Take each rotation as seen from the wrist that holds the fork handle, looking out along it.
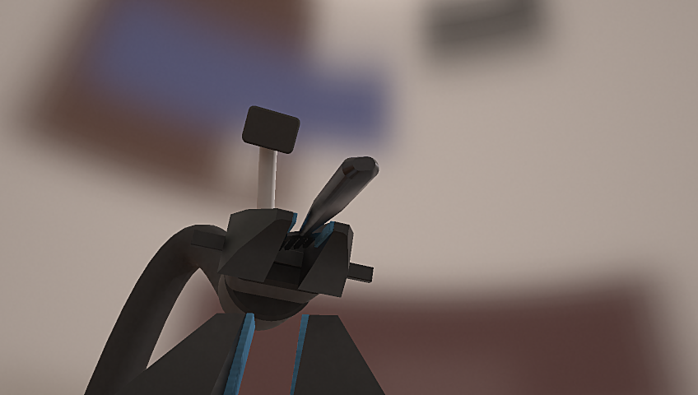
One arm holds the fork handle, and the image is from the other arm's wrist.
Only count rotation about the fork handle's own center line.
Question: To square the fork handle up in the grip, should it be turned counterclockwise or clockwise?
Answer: counterclockwise
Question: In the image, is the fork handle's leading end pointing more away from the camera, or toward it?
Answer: toward
